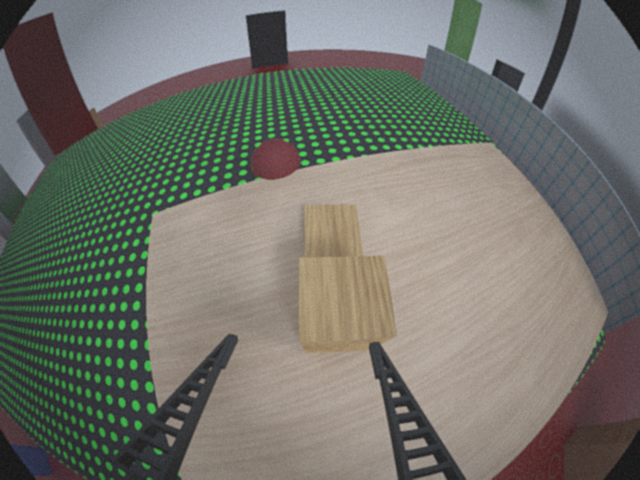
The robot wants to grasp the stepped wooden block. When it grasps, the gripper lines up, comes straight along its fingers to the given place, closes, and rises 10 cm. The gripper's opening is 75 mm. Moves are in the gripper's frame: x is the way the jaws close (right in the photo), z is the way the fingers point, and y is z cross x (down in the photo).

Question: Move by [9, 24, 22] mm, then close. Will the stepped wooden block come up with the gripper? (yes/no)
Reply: no

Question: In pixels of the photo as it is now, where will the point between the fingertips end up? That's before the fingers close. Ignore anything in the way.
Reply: [318, 348]

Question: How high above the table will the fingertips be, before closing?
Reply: 39 mm

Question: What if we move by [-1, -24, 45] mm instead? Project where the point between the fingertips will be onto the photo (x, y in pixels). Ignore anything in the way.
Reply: [306, 271]

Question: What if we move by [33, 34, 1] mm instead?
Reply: [354, 379]
